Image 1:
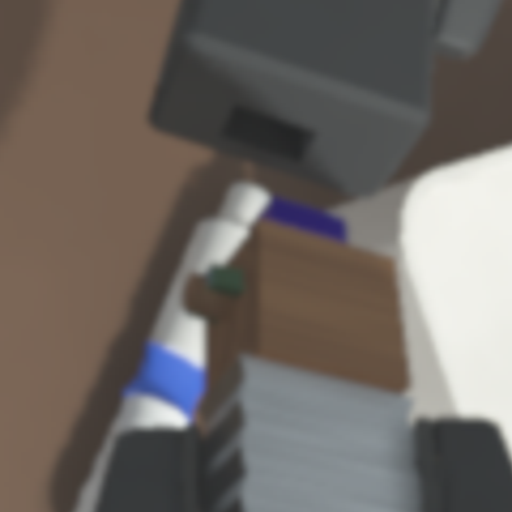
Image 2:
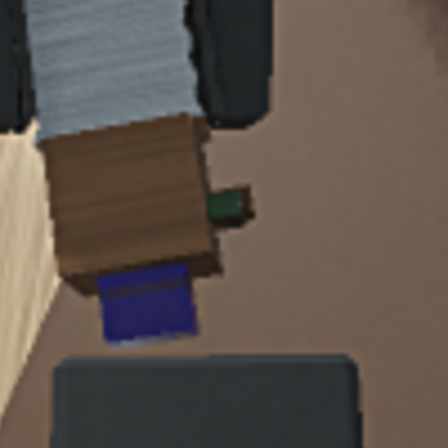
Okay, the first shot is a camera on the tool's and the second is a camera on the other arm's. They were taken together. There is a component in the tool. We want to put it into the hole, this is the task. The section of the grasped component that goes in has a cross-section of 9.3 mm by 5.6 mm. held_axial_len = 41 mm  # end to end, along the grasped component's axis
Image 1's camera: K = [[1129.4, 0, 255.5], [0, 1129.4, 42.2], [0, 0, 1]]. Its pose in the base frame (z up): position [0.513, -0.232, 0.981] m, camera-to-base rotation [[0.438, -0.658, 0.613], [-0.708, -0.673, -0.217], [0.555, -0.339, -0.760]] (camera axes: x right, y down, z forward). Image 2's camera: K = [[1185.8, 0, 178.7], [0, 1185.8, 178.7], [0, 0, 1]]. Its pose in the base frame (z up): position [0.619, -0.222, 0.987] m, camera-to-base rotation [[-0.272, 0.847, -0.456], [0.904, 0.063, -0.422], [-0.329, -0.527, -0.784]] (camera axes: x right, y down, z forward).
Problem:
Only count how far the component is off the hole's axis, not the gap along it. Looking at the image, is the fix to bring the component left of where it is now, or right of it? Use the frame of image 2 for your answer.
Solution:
The fix is to bring it right.
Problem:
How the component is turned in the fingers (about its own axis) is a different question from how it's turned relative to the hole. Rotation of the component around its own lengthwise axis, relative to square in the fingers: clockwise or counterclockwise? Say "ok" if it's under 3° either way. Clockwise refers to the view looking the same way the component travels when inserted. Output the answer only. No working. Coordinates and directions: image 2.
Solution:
Clockwise
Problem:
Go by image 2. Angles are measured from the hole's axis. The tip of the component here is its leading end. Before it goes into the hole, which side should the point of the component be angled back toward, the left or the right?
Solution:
It should be angled back toward the left.
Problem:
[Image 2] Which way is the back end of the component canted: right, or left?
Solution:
It's canted left.
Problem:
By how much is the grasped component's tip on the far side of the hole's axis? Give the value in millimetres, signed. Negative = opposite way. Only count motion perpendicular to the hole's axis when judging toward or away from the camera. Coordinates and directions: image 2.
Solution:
6.4
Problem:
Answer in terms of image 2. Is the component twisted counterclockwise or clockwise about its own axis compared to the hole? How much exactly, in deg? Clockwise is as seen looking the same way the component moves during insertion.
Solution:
Clockwise, 7°
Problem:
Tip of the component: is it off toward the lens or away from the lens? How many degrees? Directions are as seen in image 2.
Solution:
Away from the lens, 5°
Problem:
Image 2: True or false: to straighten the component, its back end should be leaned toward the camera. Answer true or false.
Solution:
false
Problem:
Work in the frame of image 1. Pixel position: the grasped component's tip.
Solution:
[296, 220]
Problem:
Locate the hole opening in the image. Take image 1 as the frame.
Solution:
[268, 134]
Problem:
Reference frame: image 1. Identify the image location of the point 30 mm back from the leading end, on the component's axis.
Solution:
[309, 486]
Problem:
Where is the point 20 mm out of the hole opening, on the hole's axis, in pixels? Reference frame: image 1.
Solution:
[239, 292]
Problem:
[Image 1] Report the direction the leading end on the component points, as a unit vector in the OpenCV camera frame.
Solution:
[-0.01, -0.68, 0.73]
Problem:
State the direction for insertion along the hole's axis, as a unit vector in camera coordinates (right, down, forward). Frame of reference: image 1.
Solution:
[0.14, -0.70, 0.70]
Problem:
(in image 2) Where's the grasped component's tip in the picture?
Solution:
[153, 340]
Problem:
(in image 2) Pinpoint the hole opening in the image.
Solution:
[215, 375]
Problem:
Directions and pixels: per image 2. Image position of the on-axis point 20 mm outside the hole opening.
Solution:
[211, 183]
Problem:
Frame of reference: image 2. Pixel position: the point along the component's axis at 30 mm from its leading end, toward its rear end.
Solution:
[116, 72]
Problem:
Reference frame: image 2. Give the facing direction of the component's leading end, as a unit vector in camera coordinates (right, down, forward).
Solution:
[0.15, 0.95, -0.28]
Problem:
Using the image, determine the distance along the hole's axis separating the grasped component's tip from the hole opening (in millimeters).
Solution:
5.1 mm
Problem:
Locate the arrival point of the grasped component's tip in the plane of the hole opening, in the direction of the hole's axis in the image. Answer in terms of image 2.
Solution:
[153, 388]
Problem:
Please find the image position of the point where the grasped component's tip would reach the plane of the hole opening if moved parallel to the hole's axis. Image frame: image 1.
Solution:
[301, 184]
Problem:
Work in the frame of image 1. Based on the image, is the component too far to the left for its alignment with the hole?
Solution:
No
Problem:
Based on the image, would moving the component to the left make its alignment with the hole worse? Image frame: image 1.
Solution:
No
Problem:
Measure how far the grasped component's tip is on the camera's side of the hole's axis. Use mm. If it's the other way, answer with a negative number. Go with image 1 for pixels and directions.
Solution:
-7.7
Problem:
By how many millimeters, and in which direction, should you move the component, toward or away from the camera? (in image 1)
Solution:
7.7 mm toward the camera
